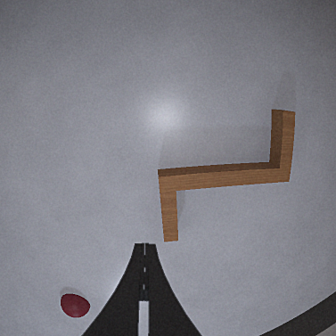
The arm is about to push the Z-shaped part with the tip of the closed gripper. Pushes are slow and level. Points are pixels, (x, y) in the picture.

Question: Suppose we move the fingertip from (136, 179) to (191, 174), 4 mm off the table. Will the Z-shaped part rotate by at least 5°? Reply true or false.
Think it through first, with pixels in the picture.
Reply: In the picture, it goes mostly right.
The center of mass is at (227, 174).
The push's line passes through the center of mass.
Pushing right, through the center of mass, slides it with almost no turn.
Answer: false
